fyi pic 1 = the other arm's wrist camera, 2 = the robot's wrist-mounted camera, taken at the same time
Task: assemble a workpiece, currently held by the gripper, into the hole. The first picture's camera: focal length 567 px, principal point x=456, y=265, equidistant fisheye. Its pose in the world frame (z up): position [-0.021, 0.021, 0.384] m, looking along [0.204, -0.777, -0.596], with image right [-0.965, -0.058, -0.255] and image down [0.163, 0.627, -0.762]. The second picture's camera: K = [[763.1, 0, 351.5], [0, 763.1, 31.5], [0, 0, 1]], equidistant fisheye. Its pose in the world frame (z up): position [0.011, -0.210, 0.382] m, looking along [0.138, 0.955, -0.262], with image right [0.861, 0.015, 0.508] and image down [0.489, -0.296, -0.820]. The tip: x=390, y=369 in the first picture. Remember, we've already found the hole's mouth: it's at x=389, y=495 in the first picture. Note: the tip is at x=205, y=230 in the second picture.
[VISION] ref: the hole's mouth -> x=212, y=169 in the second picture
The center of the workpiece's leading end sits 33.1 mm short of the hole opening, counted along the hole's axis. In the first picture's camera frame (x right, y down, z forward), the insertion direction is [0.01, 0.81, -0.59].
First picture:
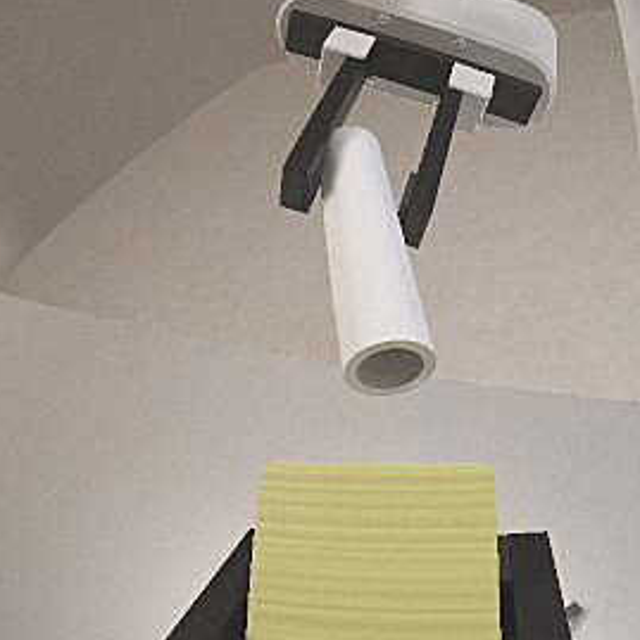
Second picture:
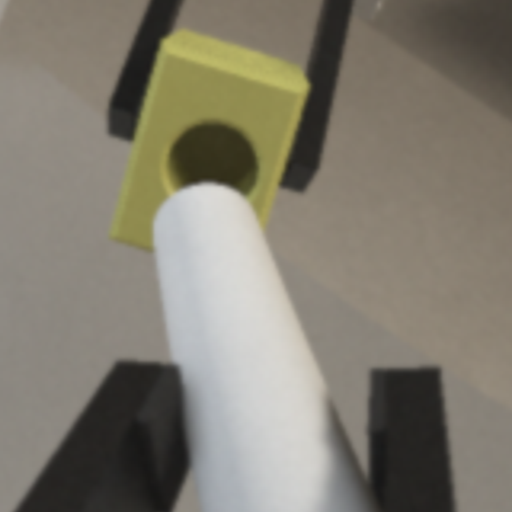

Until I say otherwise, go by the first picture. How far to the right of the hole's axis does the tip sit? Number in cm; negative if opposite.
-0.1
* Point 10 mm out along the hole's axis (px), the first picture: x=390, y=452
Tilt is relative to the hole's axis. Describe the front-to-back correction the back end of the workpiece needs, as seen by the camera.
Leaning toward the camera
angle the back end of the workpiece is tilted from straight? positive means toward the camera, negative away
-10°
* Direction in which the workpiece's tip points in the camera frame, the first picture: [0.24, 0.69, -0.69]
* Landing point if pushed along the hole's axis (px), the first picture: x=385, y=501
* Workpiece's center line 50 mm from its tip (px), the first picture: x=364, y=237
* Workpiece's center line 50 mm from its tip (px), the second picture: x=246, y=377
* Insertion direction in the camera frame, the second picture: [-0.12, -0.06, 0.99]
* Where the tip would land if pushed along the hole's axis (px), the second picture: x=213, y=191
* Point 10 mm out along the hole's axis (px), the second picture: x=209, y=179
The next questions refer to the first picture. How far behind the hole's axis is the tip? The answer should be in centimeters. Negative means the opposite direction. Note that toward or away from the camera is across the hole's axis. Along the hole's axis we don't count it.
0.6
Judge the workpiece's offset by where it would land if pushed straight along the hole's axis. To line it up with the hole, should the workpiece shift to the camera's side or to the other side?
the camera's side
